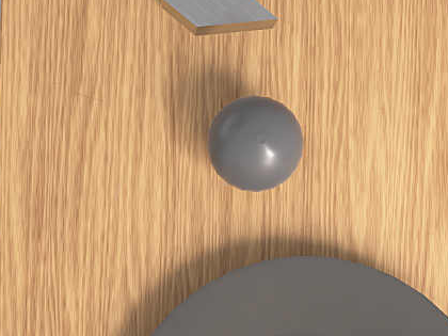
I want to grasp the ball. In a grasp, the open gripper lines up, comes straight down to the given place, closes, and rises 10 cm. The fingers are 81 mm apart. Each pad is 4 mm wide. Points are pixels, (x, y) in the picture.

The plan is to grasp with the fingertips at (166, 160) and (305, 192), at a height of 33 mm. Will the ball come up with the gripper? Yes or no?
No
